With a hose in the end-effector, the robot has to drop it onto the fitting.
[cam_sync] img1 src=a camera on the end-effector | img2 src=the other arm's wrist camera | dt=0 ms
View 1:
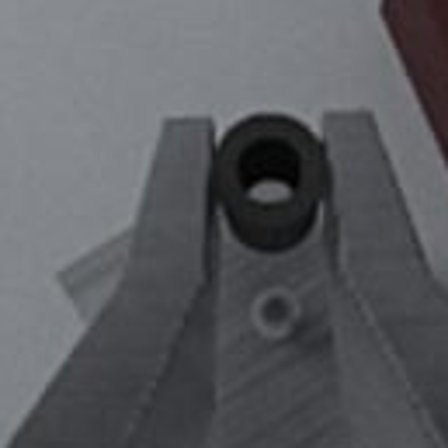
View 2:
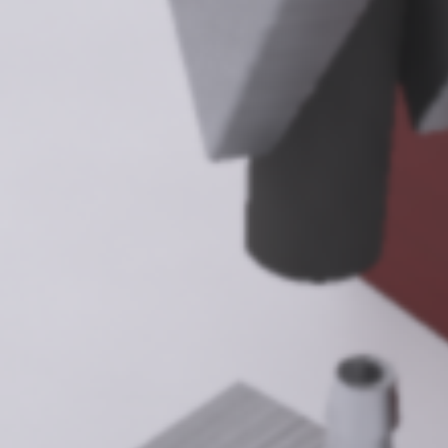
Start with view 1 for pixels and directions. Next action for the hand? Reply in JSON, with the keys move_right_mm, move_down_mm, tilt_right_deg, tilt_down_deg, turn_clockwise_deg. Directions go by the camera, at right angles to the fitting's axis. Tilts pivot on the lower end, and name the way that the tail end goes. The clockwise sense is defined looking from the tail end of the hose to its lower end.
{"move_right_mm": 0.5, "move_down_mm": 11.5, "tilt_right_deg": 0, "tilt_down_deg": 0, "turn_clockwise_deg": 0}
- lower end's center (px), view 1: (271, 208)
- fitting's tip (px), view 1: (276, 311)
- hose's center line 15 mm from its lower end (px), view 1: (270, 189)
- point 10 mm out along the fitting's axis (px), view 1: (276, 307)
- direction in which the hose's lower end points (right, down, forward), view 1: [0.03, 0.24, 0.97]
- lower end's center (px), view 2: (313, 246)
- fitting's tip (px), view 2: (365, 372)
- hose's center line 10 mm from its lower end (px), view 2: (321, 133)
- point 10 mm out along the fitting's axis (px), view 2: (375, 260)
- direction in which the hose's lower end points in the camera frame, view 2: [-0.02, 0.83, 0.56]
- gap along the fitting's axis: 4 mm
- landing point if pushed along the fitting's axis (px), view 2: (310, 285)
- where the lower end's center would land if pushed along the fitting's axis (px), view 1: (271, 211)
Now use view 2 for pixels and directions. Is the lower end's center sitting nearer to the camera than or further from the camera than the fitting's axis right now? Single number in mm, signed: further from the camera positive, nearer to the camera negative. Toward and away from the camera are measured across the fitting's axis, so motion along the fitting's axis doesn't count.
11
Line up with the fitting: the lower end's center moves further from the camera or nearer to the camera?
nearer
